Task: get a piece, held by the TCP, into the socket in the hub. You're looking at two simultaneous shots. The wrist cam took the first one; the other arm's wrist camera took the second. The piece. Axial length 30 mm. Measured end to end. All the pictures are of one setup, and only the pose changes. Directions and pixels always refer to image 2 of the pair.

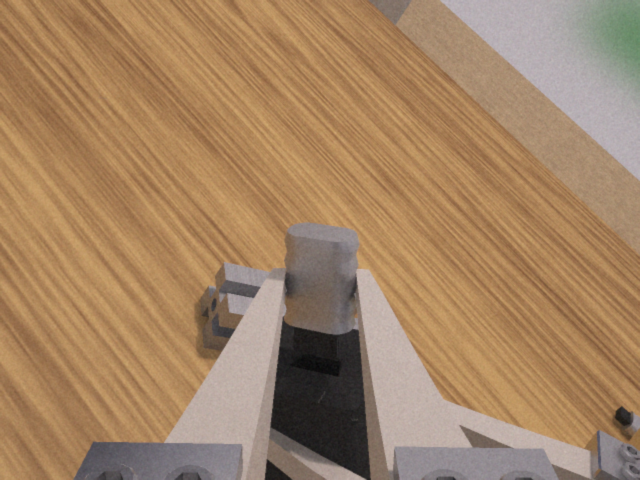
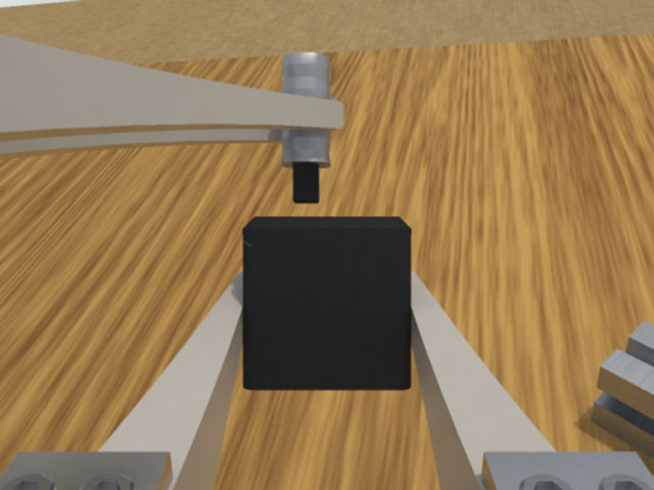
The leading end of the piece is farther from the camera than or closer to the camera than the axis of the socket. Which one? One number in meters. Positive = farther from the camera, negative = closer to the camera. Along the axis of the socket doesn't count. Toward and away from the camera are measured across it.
-0.0001

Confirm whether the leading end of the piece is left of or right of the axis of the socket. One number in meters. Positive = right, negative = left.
+0.0004

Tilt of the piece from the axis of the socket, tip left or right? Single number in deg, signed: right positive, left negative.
-0.2
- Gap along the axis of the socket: 0.0032 m

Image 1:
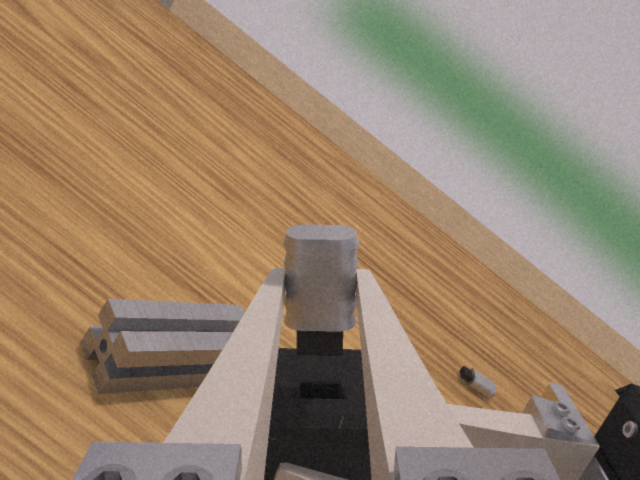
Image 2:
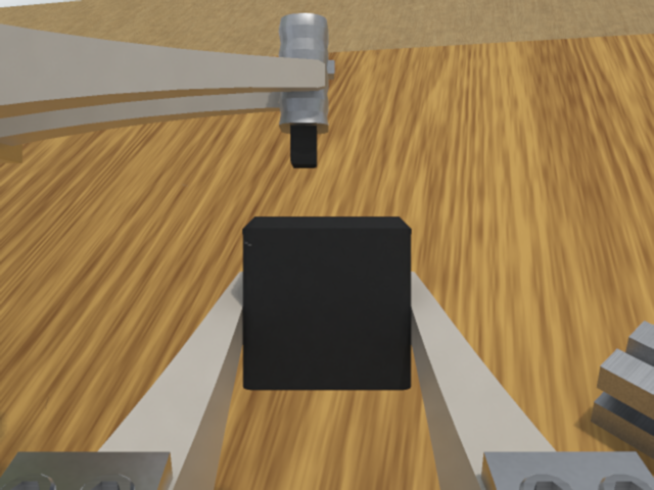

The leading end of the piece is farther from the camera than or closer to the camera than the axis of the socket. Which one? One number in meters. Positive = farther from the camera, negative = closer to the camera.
0.0000

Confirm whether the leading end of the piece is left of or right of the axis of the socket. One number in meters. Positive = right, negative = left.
0.0000

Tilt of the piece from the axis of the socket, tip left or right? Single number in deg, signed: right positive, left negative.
0.0
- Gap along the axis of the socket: 0.0111 m

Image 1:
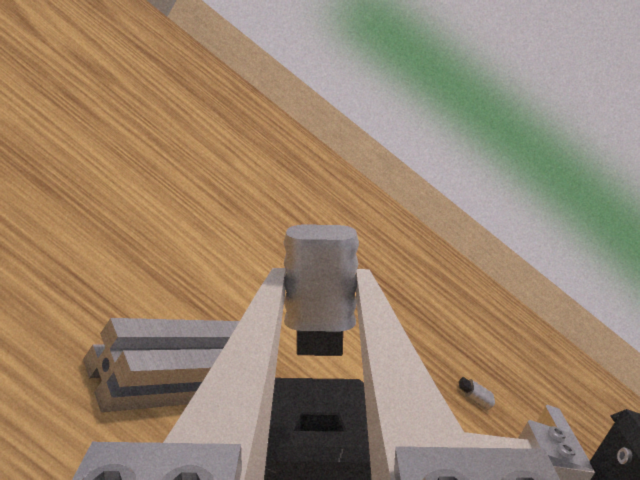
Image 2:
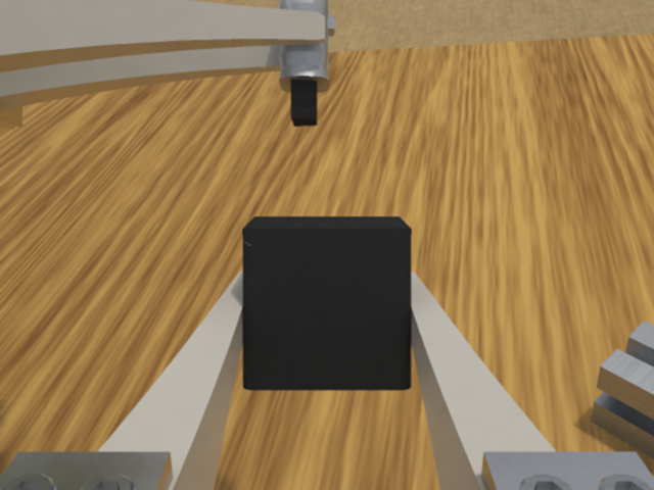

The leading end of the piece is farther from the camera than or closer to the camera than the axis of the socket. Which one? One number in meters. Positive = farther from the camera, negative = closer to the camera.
+0.0001

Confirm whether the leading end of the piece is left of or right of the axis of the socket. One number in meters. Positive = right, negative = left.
+0.0001

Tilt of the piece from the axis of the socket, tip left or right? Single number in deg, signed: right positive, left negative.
+0.1
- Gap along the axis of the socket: 0.0206 m

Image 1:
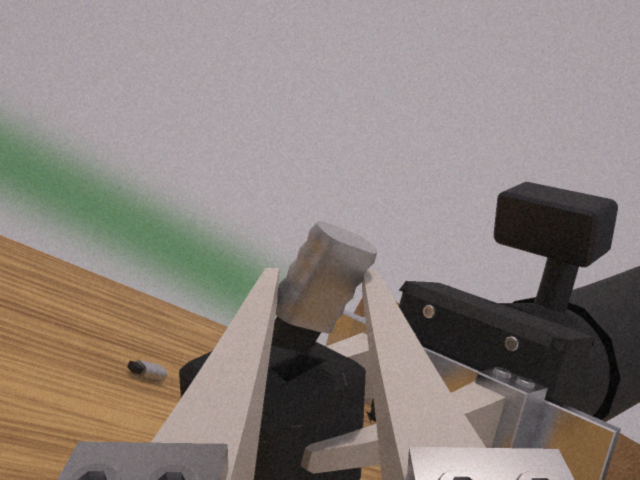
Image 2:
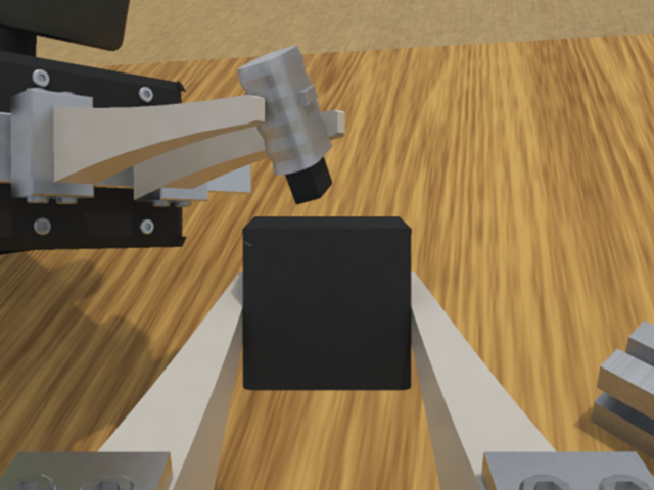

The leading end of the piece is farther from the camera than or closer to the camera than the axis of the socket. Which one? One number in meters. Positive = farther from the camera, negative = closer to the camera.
+0.0009

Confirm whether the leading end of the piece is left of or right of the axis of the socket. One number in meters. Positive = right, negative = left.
+0.0025

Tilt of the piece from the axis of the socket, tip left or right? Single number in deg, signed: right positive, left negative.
+18.8
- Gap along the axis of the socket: 0.0053 m

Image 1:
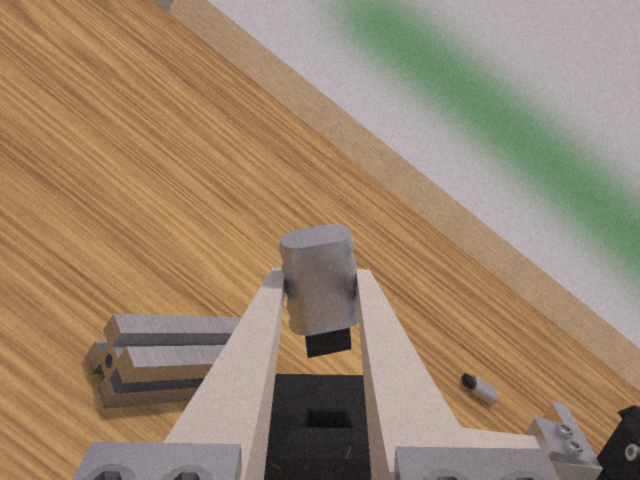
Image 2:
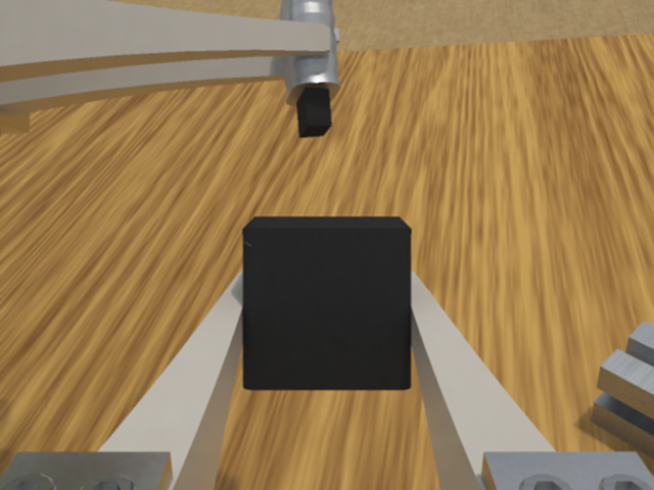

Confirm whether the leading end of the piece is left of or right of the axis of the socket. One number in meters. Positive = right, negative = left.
+0.0025

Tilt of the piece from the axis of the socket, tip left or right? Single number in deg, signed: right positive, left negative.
+4.4
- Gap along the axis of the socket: 0.0187 m

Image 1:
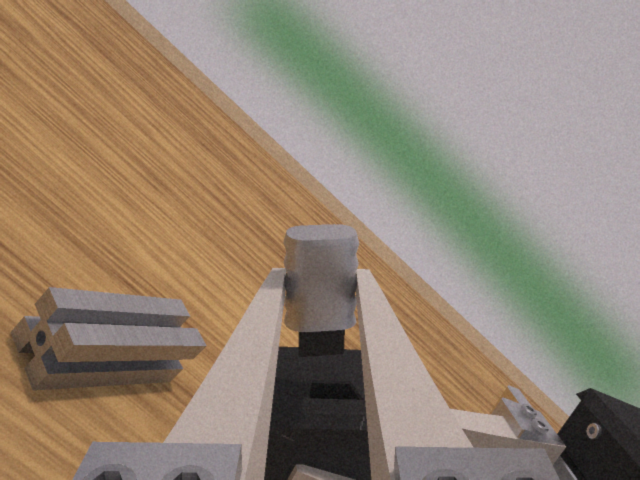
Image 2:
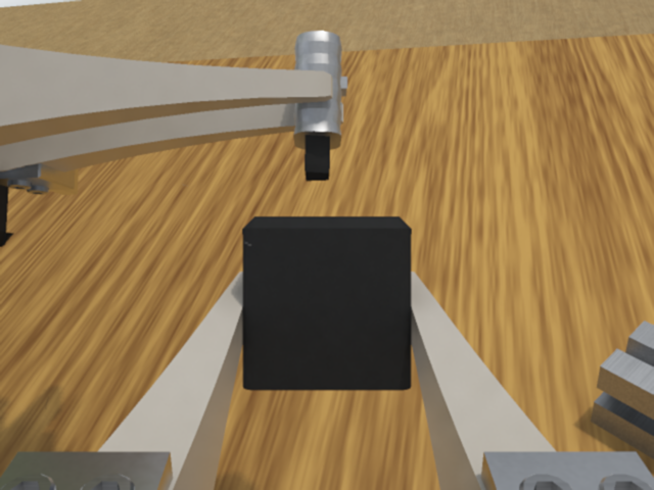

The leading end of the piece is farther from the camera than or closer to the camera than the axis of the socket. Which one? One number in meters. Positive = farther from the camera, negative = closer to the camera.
+0.0040

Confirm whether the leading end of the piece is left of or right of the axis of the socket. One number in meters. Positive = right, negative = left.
+0.0028

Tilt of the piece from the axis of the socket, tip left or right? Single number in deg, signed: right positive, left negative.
-0.6
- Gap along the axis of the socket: 0.0092 m
